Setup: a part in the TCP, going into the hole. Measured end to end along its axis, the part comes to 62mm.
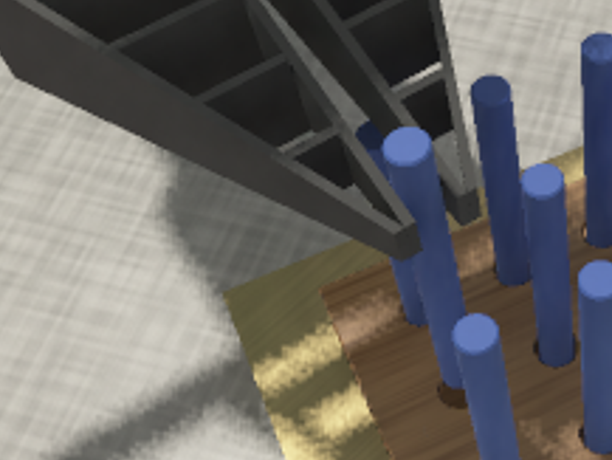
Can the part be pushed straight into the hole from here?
Yes. It's lined up and straight, so guide it straight in.
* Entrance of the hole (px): (461, 388)
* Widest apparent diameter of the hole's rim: 42 px
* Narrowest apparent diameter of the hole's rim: 38 px
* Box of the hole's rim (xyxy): [440, 369, 482, 408]
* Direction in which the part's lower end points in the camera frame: [0.03, 0.51, 0.86]
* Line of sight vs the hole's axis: 26 deg
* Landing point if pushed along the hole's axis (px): (463, 390)
